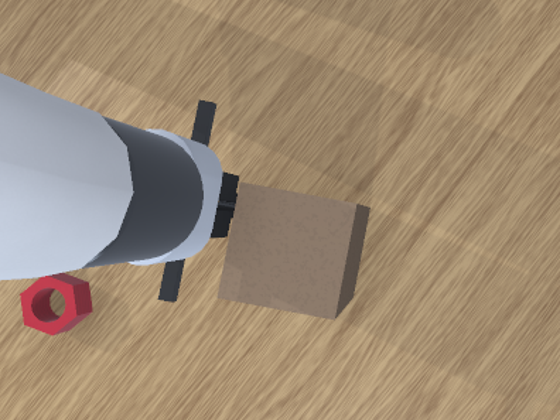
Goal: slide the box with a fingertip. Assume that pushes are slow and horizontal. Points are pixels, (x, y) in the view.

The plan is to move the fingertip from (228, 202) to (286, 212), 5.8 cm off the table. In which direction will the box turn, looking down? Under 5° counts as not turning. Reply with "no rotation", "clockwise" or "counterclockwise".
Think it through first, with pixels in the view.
In the view, it goes mostly right.
The center of mass is at (303, 246).
The push's line passes above the center of mass.
Pushing right, above the center of mass, turns it clockwise.
Answer: clockwise
